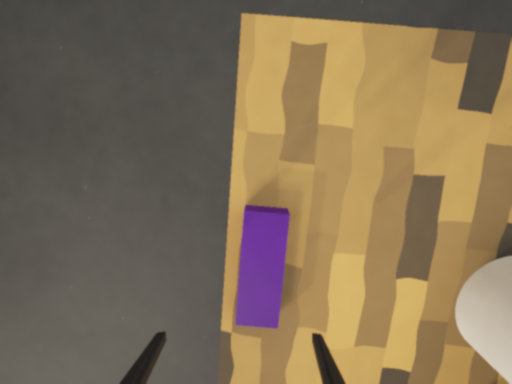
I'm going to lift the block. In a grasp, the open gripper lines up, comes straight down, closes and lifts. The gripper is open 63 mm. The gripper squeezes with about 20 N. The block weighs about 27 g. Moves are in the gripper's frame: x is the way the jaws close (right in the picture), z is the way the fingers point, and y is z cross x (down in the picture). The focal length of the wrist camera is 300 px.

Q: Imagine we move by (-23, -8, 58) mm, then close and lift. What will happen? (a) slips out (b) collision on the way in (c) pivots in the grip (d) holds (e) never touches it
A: b

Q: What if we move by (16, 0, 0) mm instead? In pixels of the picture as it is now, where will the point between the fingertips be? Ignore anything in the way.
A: (275, 336)

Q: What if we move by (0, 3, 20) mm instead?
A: (241, 316)

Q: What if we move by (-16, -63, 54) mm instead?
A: (216, 176)

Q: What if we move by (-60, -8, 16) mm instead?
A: (115, 298)

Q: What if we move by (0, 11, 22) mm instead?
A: (242, 327)
